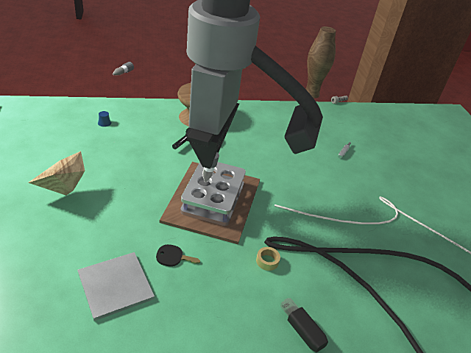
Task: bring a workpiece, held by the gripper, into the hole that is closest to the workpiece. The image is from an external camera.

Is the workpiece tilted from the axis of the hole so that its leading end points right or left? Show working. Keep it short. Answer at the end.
Leading end at [205, 181]
10 mm back along its center line: [207, 175]
If it were straight, that would be at [206, 175]
The difference has a component of 1.0 px right
At about 0.85 px/mm, that's 1.0 / 0.85 = 1.2 mm
Its rear end leans asin(1.2 / 10) = 7° that way, so its leading end points left
Answer: left

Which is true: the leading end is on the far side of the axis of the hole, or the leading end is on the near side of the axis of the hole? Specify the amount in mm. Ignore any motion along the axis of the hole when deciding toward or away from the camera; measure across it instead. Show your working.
Leading end at [205, 181], hole at [204, 181]
Gap along the axis ≈ 1.7 mm
Pushed straight in, it lands at [205, 182]
Its miss has a component of 1.5 px to the near side
Scale that way ≈ 0.55 px/mm
Offset = 1.5 / 0.55 = 2.7 mm
Answer: 2.7 mm to the near side
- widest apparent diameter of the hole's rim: 13 px
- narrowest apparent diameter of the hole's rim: 9 px
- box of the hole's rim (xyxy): [198, 176, 211, 185]
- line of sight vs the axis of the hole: 49°
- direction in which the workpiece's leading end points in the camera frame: [-0.23, 0.72, 0.66]
